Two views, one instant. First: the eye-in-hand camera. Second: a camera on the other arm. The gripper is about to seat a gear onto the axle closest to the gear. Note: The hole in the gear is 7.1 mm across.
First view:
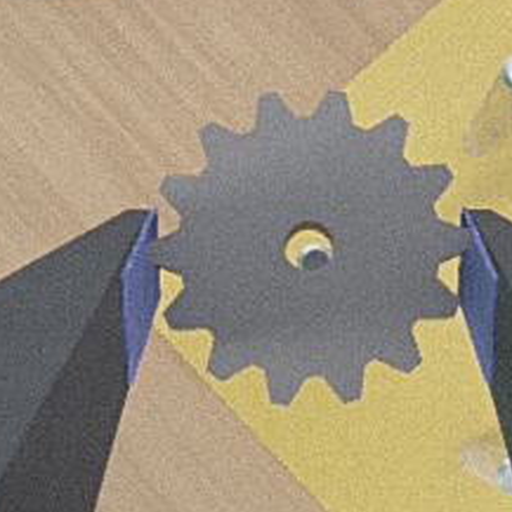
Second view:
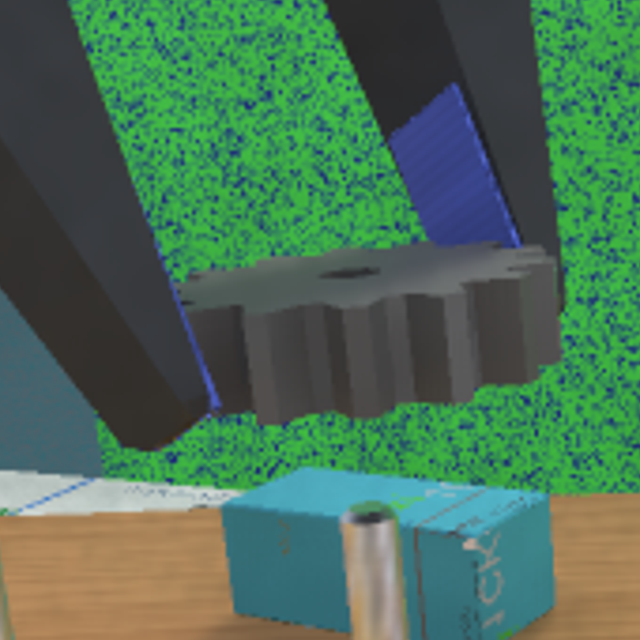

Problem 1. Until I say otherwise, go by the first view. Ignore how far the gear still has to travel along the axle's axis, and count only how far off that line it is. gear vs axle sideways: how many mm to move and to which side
1 mm, right
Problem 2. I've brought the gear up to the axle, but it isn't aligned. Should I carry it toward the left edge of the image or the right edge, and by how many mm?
The right edge, 1 mm
